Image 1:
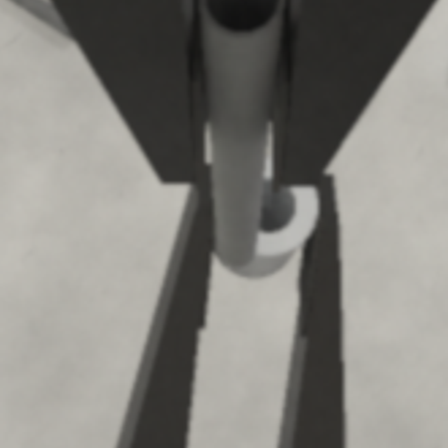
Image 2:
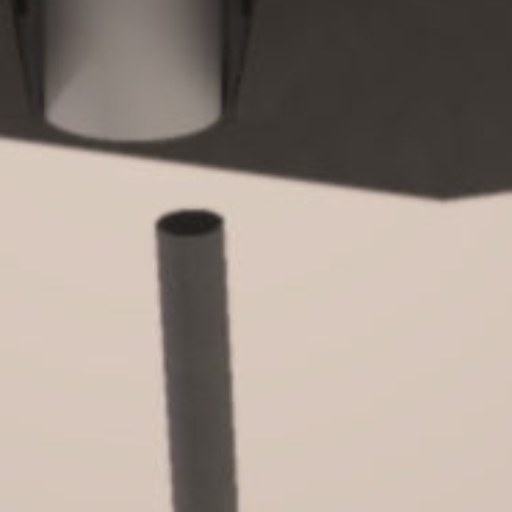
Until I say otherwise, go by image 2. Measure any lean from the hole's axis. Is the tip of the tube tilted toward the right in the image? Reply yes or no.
no
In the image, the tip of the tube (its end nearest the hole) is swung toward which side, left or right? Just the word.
left
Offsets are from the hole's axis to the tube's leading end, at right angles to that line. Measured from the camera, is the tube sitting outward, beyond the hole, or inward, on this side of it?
Inward
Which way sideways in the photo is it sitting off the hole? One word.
right
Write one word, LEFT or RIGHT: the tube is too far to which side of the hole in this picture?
RIGHT
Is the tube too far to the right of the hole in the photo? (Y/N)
Y
